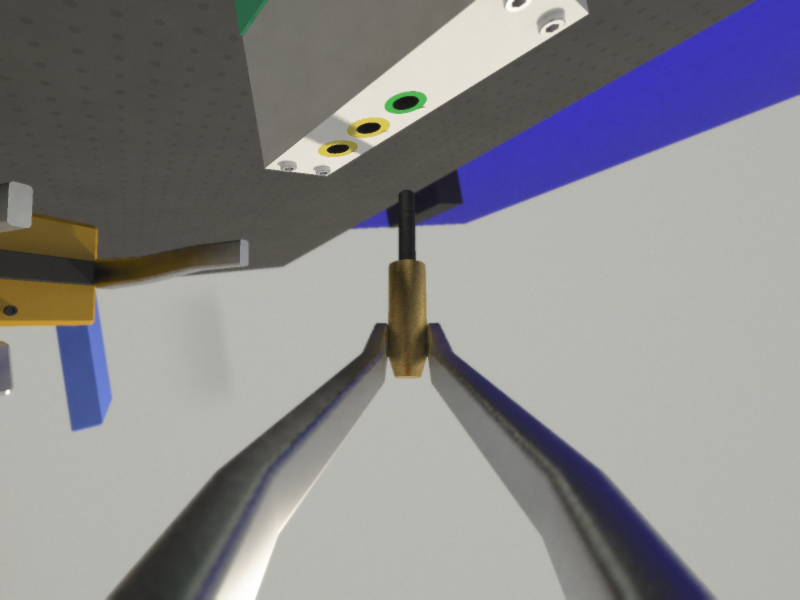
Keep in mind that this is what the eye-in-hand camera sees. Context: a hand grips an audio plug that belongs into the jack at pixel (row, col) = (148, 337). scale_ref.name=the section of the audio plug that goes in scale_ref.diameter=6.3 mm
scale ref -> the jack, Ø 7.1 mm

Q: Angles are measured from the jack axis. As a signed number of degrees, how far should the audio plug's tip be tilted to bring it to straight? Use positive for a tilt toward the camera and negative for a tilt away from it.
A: +15.8°

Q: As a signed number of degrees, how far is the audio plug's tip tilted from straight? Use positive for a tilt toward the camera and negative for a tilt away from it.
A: -15.8°

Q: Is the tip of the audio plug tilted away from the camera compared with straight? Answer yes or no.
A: yes

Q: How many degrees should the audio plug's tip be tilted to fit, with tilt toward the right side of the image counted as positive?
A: -9.6°

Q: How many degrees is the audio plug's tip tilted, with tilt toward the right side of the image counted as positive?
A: 9.6°

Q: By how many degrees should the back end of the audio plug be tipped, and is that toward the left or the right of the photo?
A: 9.6°, toward the right.

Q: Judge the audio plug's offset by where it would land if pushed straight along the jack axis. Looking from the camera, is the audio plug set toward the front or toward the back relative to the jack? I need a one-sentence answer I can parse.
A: It is set toward the back.

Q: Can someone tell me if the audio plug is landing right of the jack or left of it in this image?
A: It's landing right of it.

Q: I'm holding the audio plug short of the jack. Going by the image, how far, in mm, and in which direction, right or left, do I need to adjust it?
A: 21 mm, left

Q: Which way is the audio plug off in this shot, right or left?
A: It's off to the right.
